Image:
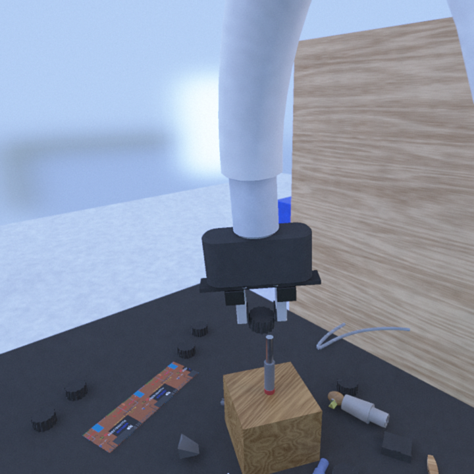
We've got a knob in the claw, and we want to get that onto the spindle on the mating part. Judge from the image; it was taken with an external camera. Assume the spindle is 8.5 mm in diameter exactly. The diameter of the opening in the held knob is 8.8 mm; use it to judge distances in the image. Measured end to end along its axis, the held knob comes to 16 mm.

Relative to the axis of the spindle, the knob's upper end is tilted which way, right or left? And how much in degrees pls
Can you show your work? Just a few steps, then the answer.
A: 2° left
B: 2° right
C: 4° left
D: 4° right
Lower end at [261, 325]
10 mm back along its center line: [261, 318]
If it were straight, that would be at [261, 318]
The difference has a component of 0.6 px right
At about 0.86 px/mm, that's 0.6 / 0.86 = 0.7 mm
Its upper end leans asin(0.7 / 10) = 4° that way, so its lower end points left
Answer: D
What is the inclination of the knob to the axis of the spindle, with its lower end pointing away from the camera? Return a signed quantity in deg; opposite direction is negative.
8
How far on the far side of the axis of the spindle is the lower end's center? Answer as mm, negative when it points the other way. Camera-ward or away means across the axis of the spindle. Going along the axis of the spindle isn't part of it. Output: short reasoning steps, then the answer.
Lower end at [261, 325], spindle at [269, 337]
Gap along the axis ≈ 12.2 mm
Pushed straight on, it lands at [261, 334]
Its miss has a component of 2.4 px farther from the camera
Scale that way ≈ 0.48 px/mm
Offset = 2.4 / 0.48 = 5.0 mm
Answer: 5.0
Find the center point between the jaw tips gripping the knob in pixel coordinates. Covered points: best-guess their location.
[261, 317]
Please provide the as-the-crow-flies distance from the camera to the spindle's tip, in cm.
48.7 cm
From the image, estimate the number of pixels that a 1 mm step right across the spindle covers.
0.9
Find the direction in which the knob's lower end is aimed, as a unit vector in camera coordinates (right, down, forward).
[-0.04, 0.88, 0.46]
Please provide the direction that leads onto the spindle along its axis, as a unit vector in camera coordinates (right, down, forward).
[0.02, 0.94, 0.33]
